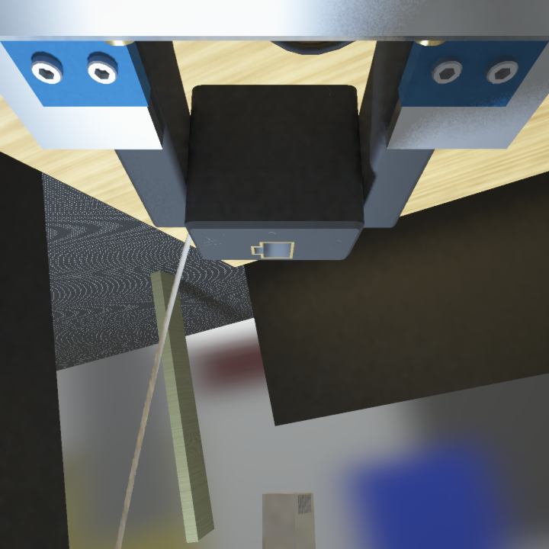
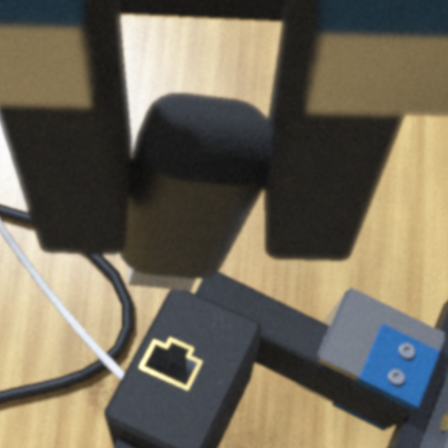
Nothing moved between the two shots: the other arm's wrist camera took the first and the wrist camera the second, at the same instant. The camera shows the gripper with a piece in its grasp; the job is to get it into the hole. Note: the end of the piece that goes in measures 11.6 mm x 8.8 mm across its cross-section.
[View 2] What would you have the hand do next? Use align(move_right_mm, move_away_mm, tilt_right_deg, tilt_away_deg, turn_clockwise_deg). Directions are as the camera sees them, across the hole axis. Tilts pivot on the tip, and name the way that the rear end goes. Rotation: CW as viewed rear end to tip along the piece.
align(1.3, 2.5, -9, 6, 24)

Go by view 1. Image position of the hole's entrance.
(276, 250)

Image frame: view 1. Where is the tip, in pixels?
(290, 492)

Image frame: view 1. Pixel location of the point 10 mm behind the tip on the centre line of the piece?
(291, 545)

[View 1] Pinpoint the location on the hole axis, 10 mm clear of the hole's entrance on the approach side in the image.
(276, 289)

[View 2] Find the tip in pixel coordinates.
(160, 272)

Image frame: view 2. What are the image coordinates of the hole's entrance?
(170, 364)

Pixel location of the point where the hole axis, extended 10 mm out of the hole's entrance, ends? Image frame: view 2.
(170, 349)

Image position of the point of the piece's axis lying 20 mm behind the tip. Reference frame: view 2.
(176, 227)

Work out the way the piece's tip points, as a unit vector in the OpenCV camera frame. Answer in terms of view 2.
[-0.16, 0.31, 0.94]

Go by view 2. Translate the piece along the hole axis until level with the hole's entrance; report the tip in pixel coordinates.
(165, 374)

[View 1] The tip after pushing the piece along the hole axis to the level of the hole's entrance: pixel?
(288, 250)

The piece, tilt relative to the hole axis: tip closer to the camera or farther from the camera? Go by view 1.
farther

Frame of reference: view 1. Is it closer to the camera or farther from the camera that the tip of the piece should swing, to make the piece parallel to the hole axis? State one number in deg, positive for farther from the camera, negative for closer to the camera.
-10
